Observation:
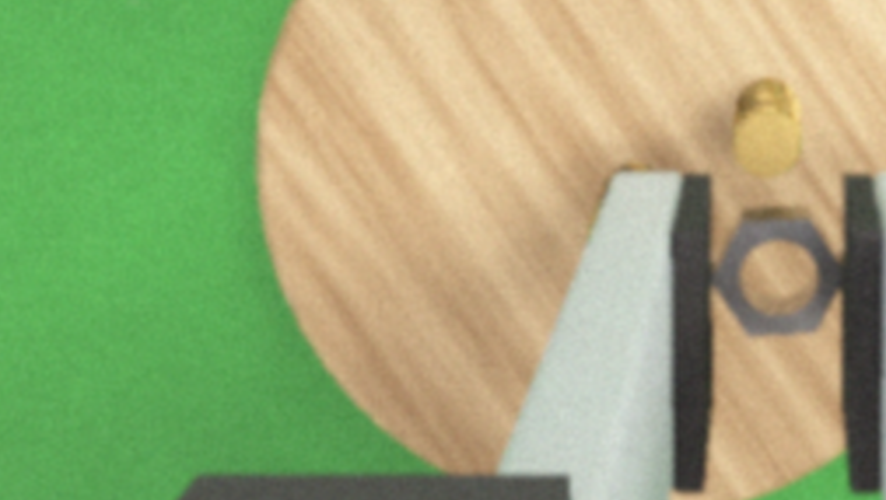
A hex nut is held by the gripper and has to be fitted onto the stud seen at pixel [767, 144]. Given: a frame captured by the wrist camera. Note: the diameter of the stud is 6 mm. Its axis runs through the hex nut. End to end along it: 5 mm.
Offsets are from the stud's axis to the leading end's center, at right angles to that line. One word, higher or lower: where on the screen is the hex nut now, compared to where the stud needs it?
lower

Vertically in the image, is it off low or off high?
Low

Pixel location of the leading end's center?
(777, 261)

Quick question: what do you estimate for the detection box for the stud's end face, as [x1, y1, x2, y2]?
[732, 110, 802, 178]

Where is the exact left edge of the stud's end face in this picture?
(732, 144)

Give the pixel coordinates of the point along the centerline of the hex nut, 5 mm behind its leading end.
(778, 278)

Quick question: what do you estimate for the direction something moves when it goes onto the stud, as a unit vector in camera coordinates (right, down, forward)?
[-0.01, -0.20, 0.98]

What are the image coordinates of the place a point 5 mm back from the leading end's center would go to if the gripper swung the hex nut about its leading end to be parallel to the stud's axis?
(778, 278)
